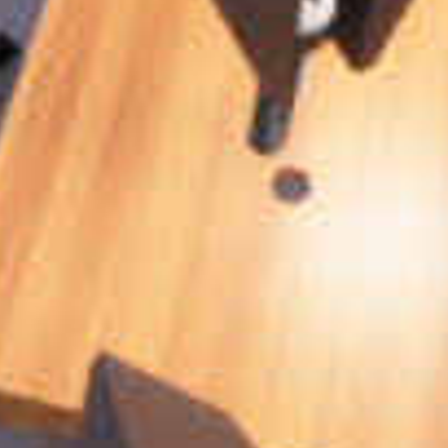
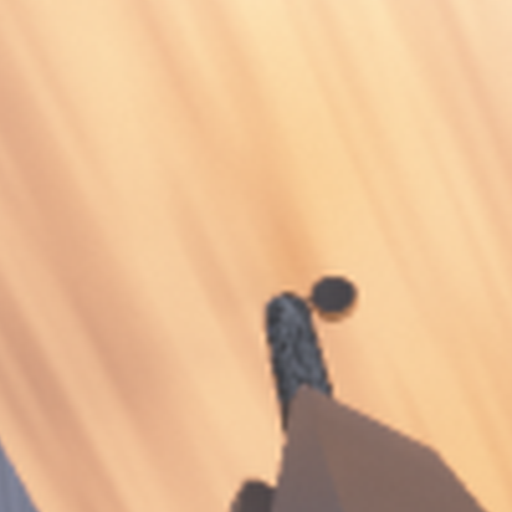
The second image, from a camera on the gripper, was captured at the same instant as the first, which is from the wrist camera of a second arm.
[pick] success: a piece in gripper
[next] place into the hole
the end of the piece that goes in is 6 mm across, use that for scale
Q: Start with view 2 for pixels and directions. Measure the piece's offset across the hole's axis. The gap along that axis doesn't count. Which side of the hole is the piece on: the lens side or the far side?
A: the lens side
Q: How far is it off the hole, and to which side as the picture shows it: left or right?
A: 5.8 mm to the left
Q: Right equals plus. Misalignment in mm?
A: -5.8 mm
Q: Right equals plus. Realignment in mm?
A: 5.8 mm
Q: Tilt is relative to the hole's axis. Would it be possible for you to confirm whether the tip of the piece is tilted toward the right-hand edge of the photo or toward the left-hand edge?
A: It is tilted toward the left-hand edge.
